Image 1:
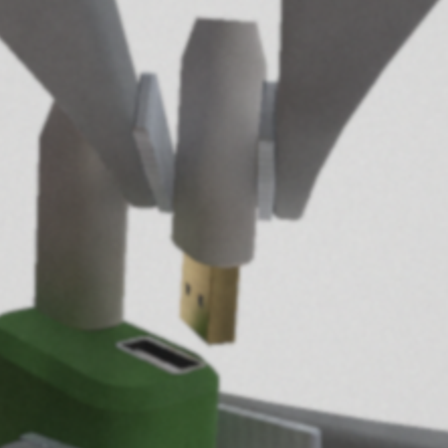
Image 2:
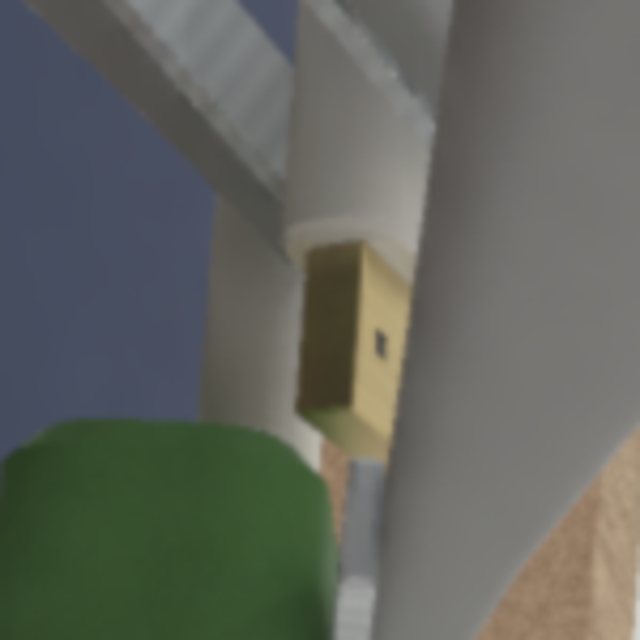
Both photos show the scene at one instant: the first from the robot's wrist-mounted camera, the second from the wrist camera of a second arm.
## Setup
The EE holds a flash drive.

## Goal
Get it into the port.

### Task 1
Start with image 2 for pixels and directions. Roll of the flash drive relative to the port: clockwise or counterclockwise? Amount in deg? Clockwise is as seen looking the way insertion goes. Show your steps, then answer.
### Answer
Across its tip, its midline runs from [329, 444] to [391, 439]
Matched to the port, that would run from [326, 440] to [393, 443]
So it's rolled about 22° clockwise
Final answer: 22° clockwise
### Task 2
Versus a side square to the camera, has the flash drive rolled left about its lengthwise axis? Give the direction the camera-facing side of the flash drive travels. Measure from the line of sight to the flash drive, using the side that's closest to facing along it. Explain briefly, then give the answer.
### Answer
Across its tip, its midline runs from [329, 444] to [391, 439]
Square to the camera, that would run from [326, 440] to [393, 444]
So it's rolled about 24° left
Final answer: yes
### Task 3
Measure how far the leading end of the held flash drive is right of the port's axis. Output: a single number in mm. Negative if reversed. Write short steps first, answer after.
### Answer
Tip at [360, 442], port at [228, 459]
Gap along the axis ≈ 1.7 mm
Pushed straight in, it lands at [358, 465]
Its miss has a component of 129.9 px right
Scale that way ≈ 14.82 px/mm
Offset = 129.9 / 14.82 = 8.8 mm
Final answer: 8.8
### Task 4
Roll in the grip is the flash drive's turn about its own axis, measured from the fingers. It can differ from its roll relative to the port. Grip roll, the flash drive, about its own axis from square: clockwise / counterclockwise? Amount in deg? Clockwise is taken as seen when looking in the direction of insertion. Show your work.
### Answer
Across its tip, its midline runs from [329, 444] to [391, 439]
Square in the fingers, that would run from [338, 449] to [381, 434]
So it's rolled about 27° counterclockwise
Final answer: 27° counterclockwise
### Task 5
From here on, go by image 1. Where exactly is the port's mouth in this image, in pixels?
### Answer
[160, 354]
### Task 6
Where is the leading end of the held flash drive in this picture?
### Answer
[206, 331]
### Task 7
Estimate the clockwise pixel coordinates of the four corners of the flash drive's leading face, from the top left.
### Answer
[178, 318], [205, 316], [236, 344], [206, 346]
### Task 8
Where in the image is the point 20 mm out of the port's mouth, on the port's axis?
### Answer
[167, 216]
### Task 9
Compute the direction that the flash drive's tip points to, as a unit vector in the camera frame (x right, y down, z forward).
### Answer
[-0.06, 0.98, 0.17]
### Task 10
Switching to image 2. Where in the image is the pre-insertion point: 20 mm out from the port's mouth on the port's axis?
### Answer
[250, 188]
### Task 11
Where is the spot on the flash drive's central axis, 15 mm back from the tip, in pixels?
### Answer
[373, 236]
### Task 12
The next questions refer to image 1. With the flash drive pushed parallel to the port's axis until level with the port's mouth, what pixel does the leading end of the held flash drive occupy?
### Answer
[205, 341]
